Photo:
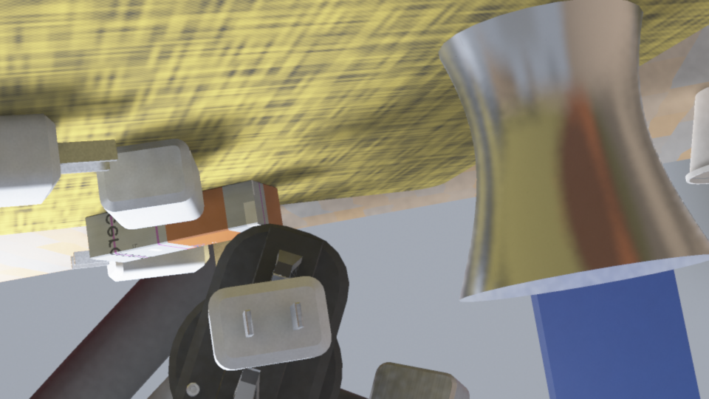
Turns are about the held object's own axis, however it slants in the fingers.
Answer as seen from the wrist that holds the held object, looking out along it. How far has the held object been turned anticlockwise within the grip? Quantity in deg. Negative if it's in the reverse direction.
-26
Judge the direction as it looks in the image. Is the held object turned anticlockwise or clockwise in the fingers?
anticlockwise
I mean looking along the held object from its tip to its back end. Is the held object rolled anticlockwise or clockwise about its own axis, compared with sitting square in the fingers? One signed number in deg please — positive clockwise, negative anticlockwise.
-26
